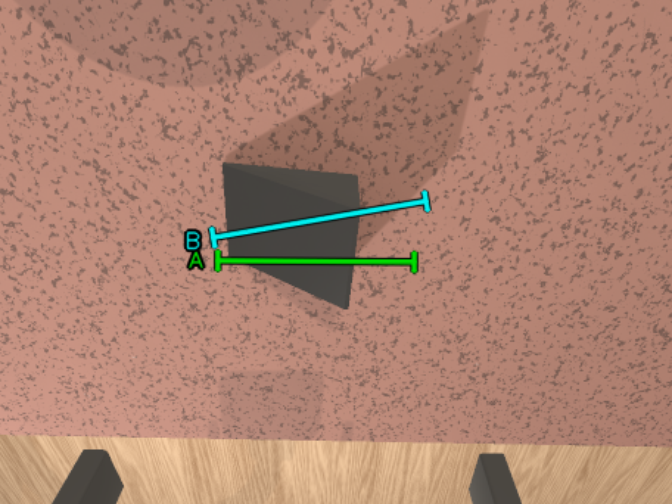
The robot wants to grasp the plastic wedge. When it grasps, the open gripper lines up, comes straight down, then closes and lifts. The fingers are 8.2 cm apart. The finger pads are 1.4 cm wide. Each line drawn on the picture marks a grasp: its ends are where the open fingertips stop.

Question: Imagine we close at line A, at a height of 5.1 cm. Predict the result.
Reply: The fingers miss it, and close on air.
